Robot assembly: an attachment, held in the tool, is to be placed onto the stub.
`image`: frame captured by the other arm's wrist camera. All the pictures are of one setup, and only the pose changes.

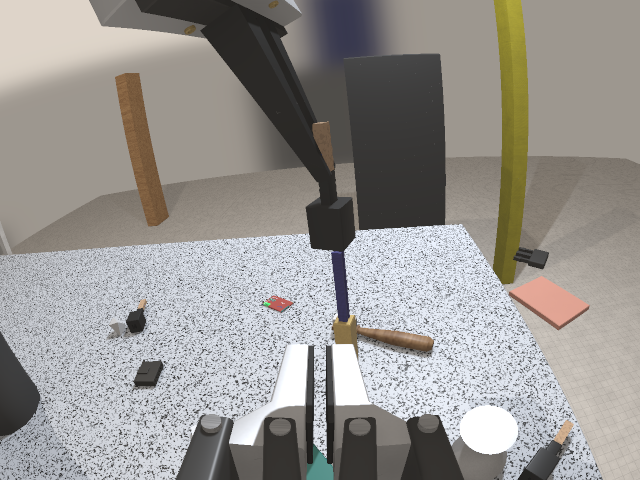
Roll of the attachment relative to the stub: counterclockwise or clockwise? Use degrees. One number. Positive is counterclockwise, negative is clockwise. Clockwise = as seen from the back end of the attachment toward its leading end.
-4
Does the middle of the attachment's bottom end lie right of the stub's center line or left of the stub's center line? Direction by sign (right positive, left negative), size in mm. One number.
-1
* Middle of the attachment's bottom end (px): [333, 242]
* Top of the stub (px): [337, 250]
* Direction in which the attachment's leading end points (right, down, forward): [0.11, 0.91, 0.39]

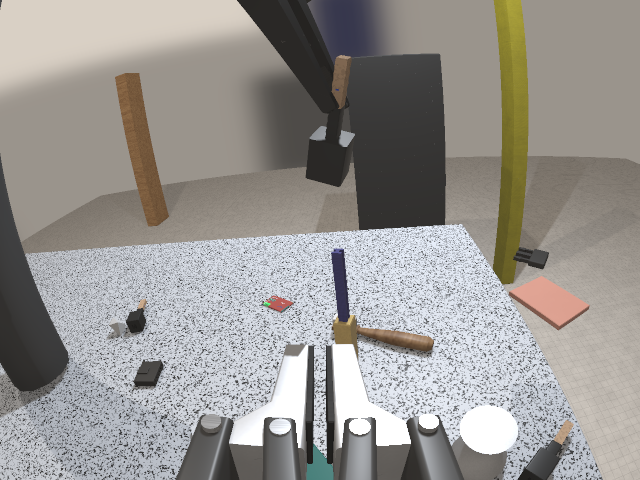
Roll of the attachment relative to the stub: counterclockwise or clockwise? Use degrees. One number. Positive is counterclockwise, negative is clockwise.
2
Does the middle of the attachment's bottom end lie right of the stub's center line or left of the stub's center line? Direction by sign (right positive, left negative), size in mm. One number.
-1
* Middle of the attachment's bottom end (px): [327, 174]
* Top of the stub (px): [337, 250]
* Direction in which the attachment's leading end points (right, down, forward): [-0.11, 0.75, 0.66]

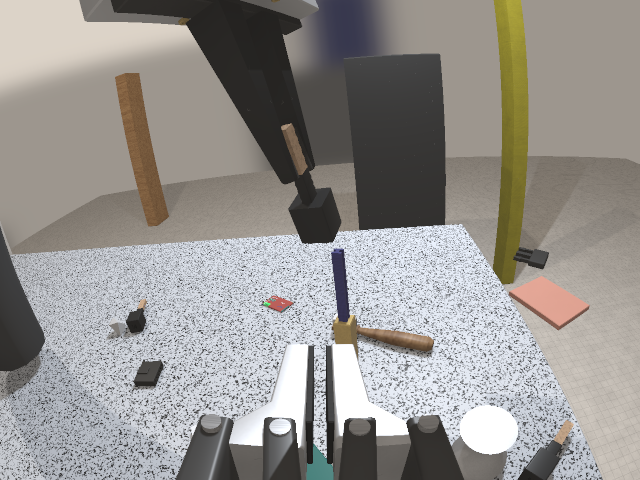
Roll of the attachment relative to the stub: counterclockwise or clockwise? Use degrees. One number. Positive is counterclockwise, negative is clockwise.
0
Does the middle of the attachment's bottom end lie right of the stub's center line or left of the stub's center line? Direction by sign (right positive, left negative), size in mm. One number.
-7
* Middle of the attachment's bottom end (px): [322, 232]
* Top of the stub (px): [337, 250]
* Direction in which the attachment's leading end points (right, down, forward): [0.29, 0.77, 0.57]

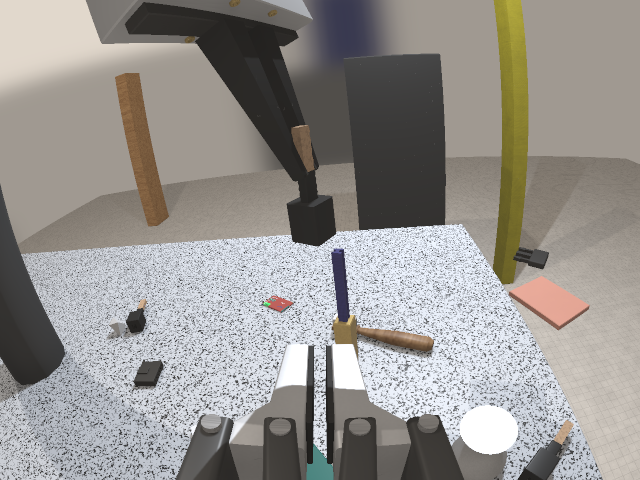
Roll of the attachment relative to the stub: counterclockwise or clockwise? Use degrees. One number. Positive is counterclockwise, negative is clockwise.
-14
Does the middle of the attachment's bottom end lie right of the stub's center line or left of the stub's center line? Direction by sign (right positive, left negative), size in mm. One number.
-11
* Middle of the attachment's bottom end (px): [314, 237]
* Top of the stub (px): [337, 250]
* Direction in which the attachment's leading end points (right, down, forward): [0.11, 0.91, 0.41]

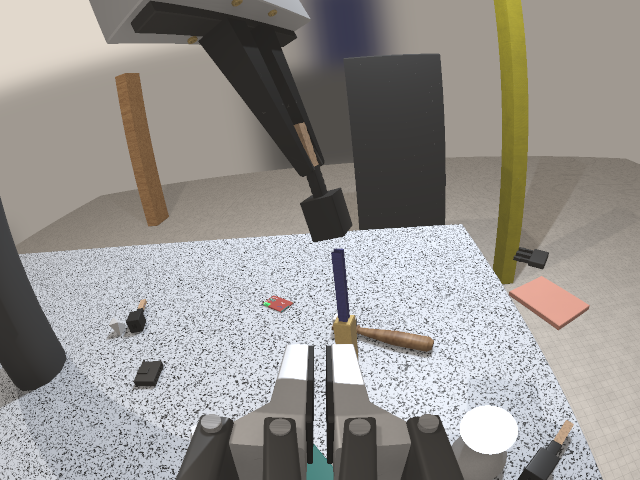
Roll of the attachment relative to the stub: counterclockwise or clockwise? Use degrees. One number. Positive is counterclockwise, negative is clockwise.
1
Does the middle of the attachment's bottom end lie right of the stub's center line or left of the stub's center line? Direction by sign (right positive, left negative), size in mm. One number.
-1
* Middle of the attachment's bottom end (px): [333, 233]
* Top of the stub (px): [337, 250]
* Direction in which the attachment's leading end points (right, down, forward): [0.31, 0.91, 0.27]

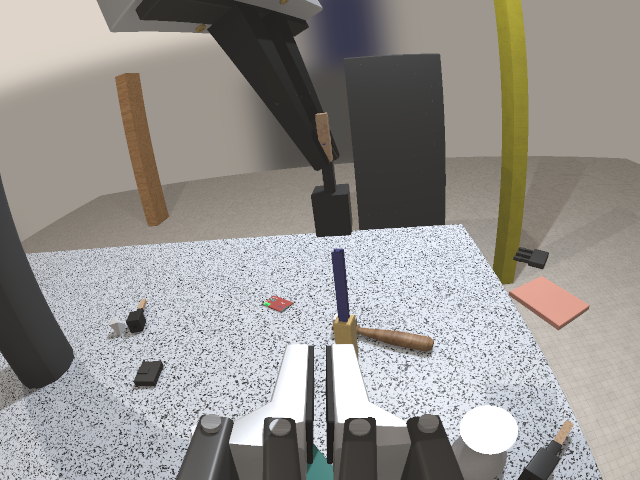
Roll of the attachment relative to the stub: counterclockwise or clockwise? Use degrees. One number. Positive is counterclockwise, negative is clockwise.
14
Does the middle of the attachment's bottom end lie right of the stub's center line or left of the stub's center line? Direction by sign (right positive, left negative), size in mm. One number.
0
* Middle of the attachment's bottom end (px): [335, 229]
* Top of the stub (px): [337, 250]
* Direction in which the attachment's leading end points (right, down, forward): [0.12, 0.90, 0.42]

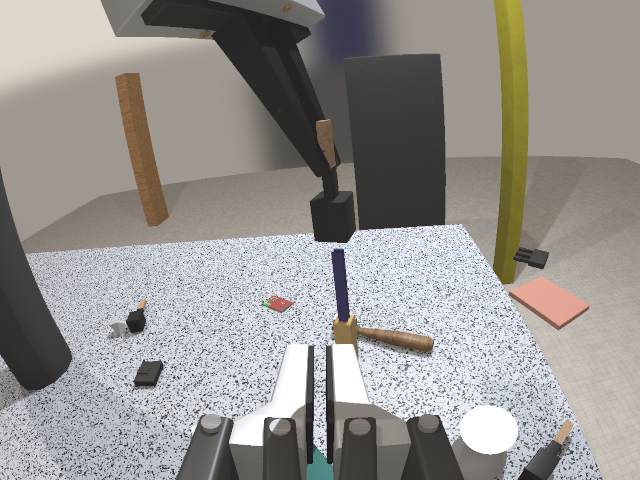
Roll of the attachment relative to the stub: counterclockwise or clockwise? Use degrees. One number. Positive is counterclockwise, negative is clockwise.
0
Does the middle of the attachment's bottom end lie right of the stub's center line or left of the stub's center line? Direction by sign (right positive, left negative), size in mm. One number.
0
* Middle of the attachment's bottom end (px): [335, 235]
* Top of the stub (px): [337, 250]
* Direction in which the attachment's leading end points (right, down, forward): [0.11, 0.91, 0.41]

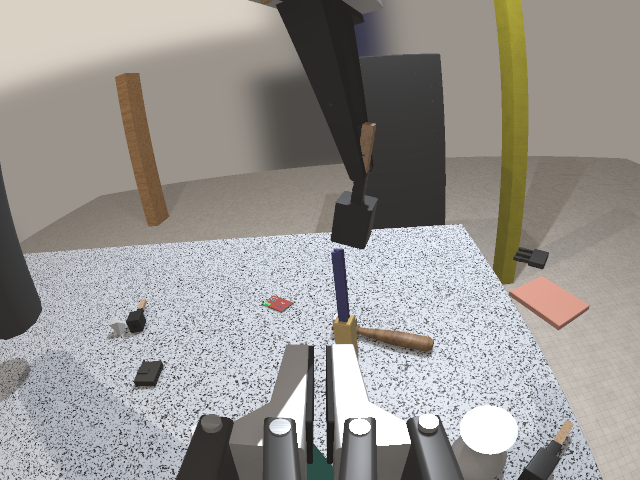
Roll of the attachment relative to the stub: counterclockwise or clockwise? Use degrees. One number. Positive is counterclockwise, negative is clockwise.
2
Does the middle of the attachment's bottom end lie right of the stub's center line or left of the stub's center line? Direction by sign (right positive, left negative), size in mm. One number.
7
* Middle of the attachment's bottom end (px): [351, 238]
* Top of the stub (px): [337, 250]
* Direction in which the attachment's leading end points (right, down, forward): [-0.11, 0.86, 0.49]
